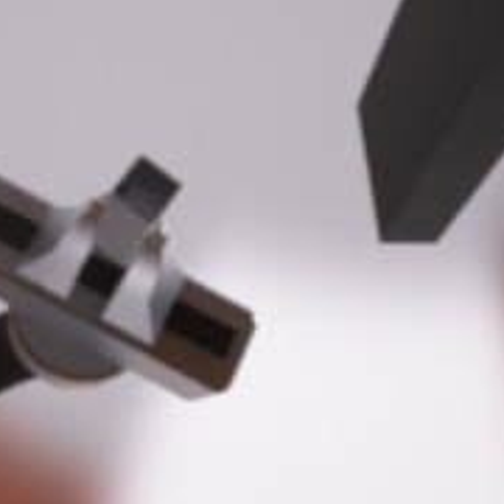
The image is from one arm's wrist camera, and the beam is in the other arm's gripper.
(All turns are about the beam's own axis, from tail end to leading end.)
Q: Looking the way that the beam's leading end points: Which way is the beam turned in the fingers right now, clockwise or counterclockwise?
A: counterclockwise
